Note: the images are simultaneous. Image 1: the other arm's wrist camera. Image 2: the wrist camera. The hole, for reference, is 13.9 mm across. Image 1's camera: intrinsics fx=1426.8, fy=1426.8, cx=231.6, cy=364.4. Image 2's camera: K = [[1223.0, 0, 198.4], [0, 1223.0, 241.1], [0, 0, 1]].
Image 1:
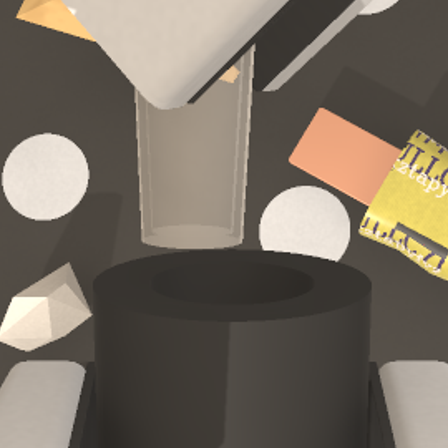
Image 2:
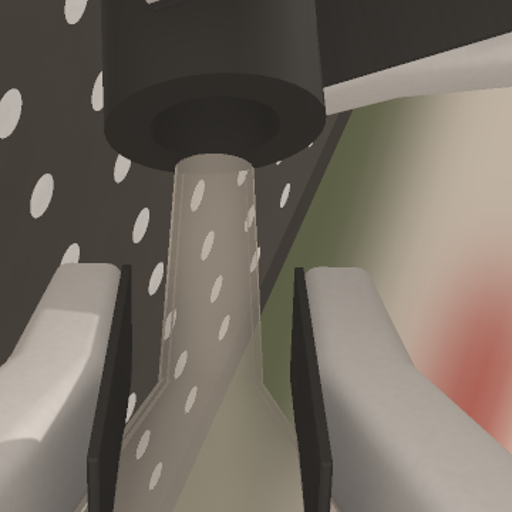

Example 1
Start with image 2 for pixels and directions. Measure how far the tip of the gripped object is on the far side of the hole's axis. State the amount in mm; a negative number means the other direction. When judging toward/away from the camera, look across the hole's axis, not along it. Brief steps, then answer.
Image 2: tip at (214, 170), hole at (215, 127)
Image 1: tip at (192, 240), hole at (232, 282)
Let g be the gap along the axis, d the offset away from image 2's camera, and s the offset to the right in image 2
s ≈ -0.4 mm
In image 2 it looks 4.5 mm out along the axis: 0.89 g + 0.45 d = 4.5
In image 1 it looks -3.3 mm across the axis (right is positive): -0.96 d - 0.28 s = -3.3
Solving: g = 3.3 mm, d = 3.6 mm
So: 3.6
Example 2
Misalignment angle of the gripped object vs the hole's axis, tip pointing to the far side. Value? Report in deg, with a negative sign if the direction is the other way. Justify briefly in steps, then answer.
If it were straight, the gripped object would be seen about 65° from end-on
It's seen about 66° from end-on
Its back end leans 66 - 65 = 1° to the far side, so its tip points to the near side
So: -1
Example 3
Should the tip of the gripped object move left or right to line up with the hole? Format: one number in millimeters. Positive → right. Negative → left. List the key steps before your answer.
Tip at (214, 170), hole at (215, 127)
Gap along the axis ≈ 3.2 mm
Pushed straight in, it lands at (212, 142)
Its miss has a component of 3.4 px left
Scale that way ≈ 9.43 px/mm
Offset = 3.4 / 9.43 = 0.4 mm
So: 0.4
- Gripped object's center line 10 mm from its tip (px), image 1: (193, 119)
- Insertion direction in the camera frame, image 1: [0.00, 0.95, 0.31]
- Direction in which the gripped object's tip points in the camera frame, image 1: [-0.01, 0.97, 0.25]
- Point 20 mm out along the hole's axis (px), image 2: (226, 309)
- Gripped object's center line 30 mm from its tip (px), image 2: (209, 450)
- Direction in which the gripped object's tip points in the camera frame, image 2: [0.02, -0.93, 0.36]
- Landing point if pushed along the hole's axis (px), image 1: (192, 278)
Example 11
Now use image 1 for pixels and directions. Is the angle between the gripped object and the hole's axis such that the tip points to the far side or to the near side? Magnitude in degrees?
Near side, 4 deg
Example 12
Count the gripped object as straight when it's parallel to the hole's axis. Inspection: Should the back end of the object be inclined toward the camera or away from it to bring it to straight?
The back end should be inclined 4° toward the camera.
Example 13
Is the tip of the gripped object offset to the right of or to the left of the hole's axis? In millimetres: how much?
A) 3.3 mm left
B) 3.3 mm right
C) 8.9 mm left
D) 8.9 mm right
A
